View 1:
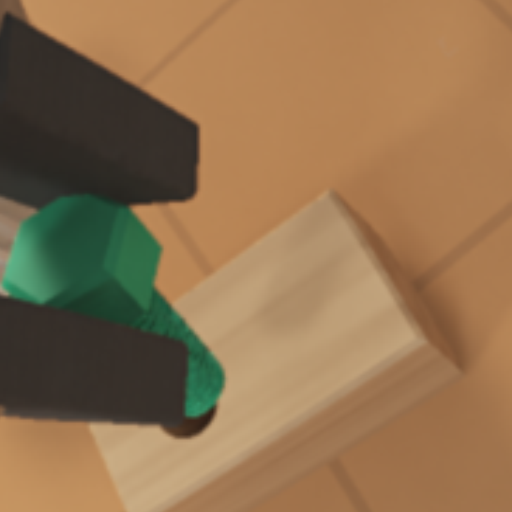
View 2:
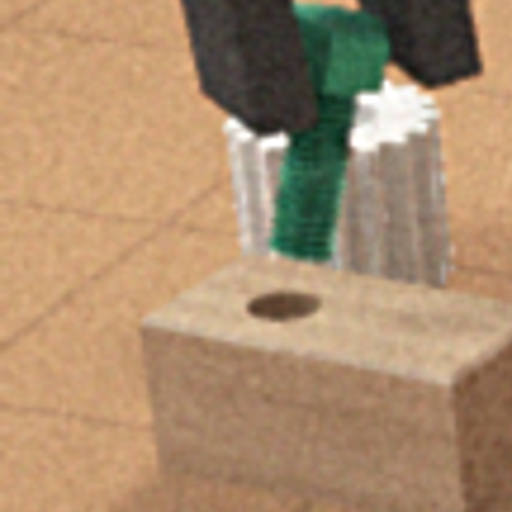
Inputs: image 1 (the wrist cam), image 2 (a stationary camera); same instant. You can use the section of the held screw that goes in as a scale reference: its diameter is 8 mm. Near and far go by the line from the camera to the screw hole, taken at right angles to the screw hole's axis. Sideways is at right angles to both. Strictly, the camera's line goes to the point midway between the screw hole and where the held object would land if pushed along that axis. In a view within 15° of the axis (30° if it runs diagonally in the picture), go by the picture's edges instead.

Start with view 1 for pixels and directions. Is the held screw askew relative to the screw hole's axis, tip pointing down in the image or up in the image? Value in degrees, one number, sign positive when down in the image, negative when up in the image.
+16
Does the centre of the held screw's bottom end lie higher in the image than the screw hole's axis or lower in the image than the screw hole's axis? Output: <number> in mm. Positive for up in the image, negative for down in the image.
+2
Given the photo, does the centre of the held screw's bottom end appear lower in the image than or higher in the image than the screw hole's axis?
Higher
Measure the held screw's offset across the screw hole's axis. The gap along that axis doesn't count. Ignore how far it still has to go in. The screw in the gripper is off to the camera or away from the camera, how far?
To the camera, 6 mm.
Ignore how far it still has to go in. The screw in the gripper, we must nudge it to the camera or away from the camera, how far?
Away from the camera, 6 mm.
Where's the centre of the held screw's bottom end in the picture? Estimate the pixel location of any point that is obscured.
(195, 386)
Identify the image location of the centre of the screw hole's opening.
(185, 402)
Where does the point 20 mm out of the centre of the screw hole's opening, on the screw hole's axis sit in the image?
(95, 370)
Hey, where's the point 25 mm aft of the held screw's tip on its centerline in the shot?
(82, 266)
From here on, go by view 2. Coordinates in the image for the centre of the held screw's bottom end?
(299, 252)
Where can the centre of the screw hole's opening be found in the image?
(284, 306)
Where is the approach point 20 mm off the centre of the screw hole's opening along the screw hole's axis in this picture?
(265, 150)
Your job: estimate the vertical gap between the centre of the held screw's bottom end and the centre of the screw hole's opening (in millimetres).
9 mm
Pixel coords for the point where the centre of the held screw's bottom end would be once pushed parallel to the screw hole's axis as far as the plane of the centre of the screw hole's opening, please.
(308, 323)
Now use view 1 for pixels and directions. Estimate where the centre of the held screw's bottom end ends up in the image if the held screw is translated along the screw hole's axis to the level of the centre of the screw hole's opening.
(231, 400)
